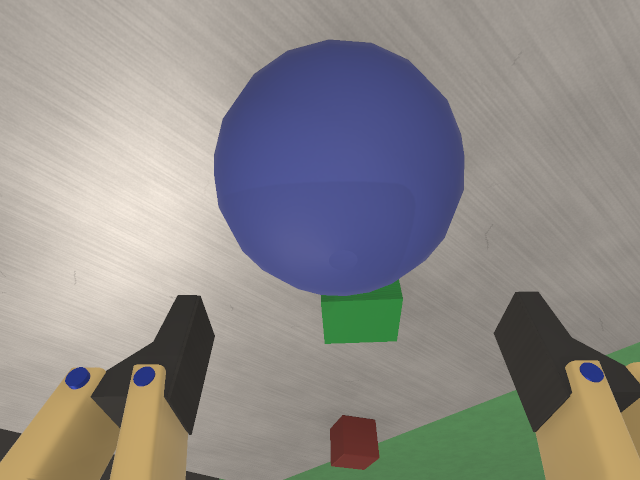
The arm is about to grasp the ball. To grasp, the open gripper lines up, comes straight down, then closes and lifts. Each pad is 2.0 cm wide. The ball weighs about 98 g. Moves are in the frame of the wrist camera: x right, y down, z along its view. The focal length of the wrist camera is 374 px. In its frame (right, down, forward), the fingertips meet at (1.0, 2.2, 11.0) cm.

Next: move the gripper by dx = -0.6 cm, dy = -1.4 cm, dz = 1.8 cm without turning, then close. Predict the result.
It slips out as the fingers close.
